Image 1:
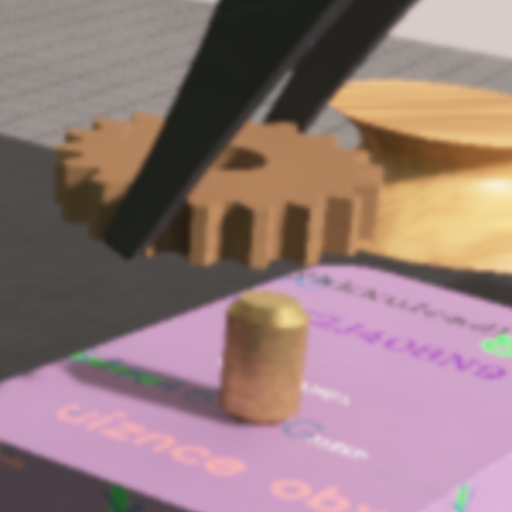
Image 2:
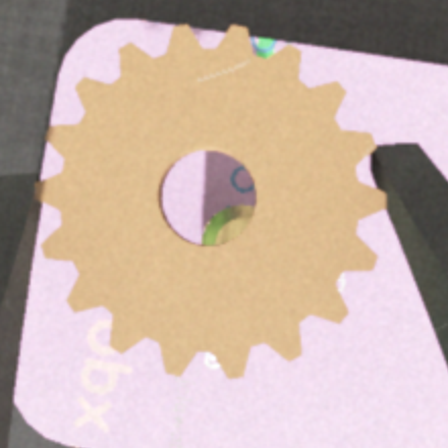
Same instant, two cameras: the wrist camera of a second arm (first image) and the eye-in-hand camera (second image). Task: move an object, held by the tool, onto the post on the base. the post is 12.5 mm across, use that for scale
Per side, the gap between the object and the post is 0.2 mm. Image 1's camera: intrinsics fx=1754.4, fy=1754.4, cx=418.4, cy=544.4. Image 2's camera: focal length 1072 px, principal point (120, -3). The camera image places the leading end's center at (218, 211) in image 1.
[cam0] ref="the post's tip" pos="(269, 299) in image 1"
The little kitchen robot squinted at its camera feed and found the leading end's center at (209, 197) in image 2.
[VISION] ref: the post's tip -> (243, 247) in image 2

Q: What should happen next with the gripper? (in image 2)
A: Swing the object's rear end 3° right, pivoting on its leading end. Shift the object 5.2 mm right and 7.0 mm down in the image. Then push it straight on.
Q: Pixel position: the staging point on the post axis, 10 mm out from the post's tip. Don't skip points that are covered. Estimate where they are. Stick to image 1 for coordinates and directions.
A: (276, 234)
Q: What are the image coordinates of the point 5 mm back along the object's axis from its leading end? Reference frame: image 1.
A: (220, 177)
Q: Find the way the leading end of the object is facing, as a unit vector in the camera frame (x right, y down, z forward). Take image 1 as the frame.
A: [-0.12, 0.87, 0.47]
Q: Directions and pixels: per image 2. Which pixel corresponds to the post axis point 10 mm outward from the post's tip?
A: (246, 248)
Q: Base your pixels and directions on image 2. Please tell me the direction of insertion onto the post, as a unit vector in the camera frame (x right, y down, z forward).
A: [0.07, 0.21, 0.98]
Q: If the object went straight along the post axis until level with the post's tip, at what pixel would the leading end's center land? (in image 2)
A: (207, 199)
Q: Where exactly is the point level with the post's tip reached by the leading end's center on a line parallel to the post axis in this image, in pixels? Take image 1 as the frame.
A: (211, 298)
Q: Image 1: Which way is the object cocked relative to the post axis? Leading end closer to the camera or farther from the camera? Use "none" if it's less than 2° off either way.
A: Farther
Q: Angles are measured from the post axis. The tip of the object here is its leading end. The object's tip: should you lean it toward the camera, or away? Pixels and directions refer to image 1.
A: toward
